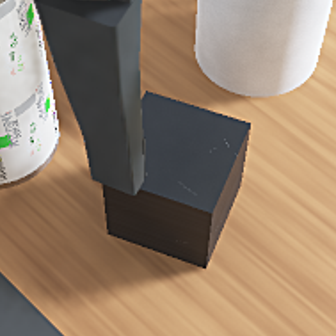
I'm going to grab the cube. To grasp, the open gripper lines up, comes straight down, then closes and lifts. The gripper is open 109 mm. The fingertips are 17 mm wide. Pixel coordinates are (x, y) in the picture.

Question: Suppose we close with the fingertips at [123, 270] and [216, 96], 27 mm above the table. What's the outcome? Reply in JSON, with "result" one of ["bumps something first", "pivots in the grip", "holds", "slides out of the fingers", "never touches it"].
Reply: {"result": "holds"}
